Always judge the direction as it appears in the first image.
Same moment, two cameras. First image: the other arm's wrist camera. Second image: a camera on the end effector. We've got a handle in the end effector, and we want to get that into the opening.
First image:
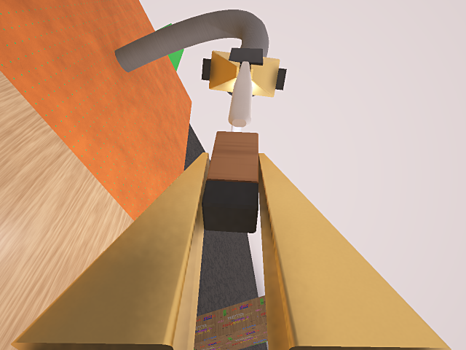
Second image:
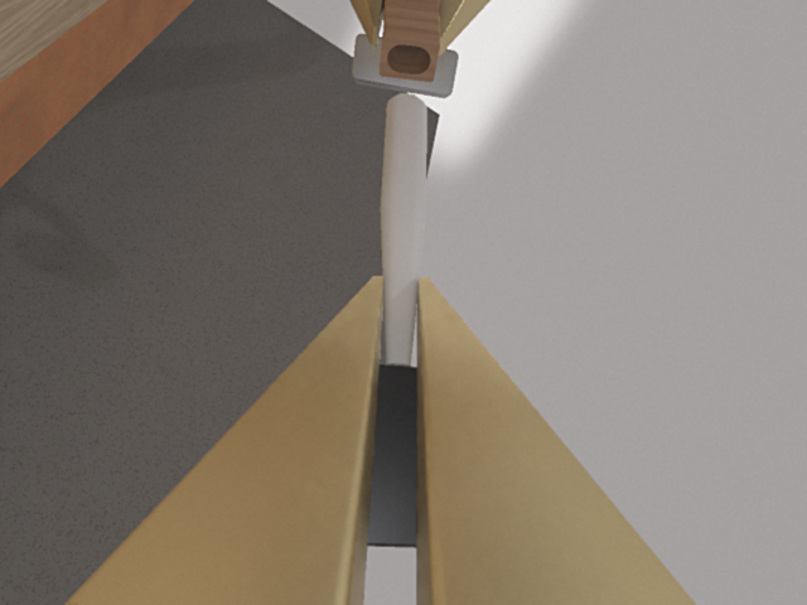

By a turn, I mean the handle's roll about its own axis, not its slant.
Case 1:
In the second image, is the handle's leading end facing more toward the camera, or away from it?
away
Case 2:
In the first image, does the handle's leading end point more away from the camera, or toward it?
toward
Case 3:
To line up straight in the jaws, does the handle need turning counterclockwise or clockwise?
clockwise
